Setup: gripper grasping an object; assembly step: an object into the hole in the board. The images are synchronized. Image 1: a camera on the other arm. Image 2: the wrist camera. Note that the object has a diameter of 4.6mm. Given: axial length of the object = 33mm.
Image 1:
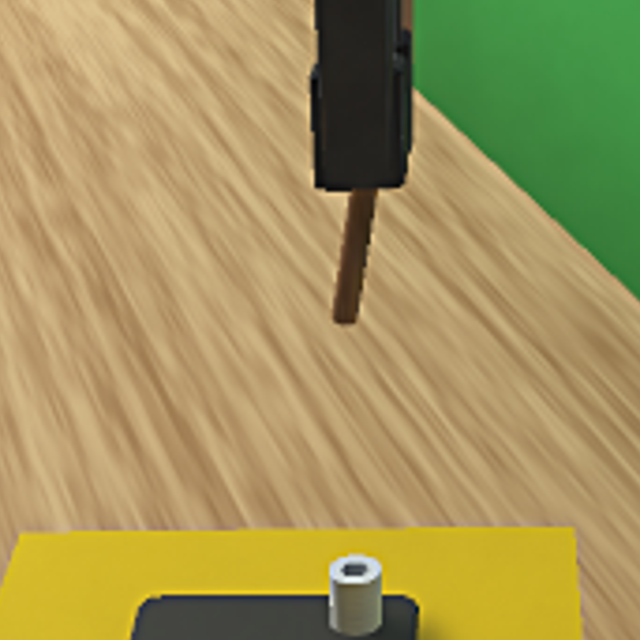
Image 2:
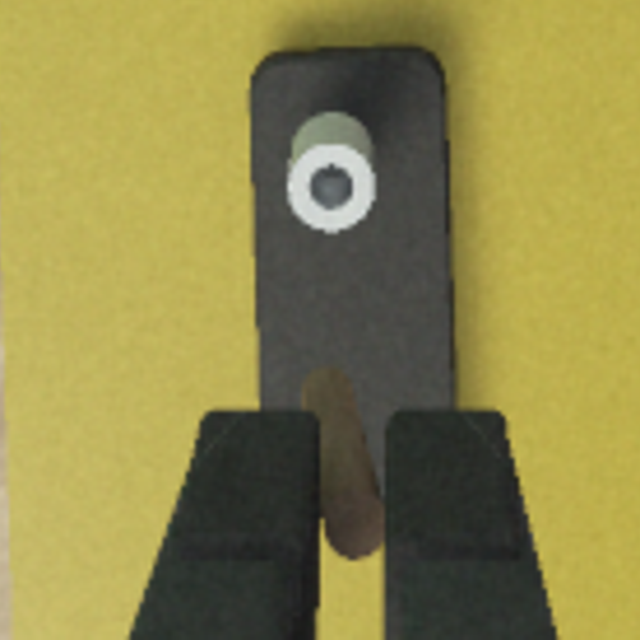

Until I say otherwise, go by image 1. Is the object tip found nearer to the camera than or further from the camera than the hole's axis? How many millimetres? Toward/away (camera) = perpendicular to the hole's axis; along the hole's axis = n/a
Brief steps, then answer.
Image 1: tip at (344,319), hole at (354,569)
Image 2: tip at (326,393), hole at (331,187)
Let g be the gap along the axis, d the offset away from image 1's camera, and s the offset to the right in image 1
s ≈ -0.5 mm
In image 1 it looks 42.4 mm out along the axis: 0.85 g + 0.53 d = 42.4
In image 2 it looks 0.2 mm across the axis (right is positive): -0.99 d - 0.14 s = 0.2
Solving: g = 50.0 mm, d = -0.1 mm
Answer: 0.1 mm nearer

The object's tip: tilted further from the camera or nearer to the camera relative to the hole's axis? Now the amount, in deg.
5 degrees further

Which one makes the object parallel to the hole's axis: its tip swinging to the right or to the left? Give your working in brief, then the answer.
Tip at (344,319)
20 mm back along its center line: (361,208)
If it were straight, that would be at (340,203)
The difference has a component of 20.5 px to the right
At about 6.11 px/mm, that's 20.5 / 6.11 = 3.4 mm
Its rear end leans asin(3.4 / 20) = 10° that way, so its tip points to the left
Answer: Right
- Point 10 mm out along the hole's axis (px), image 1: (353,523)
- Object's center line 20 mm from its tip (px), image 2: (342,465)
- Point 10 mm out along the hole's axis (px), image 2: (330,219)
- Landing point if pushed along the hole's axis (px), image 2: (332,191)
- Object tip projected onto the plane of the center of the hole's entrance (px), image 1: (352,569)
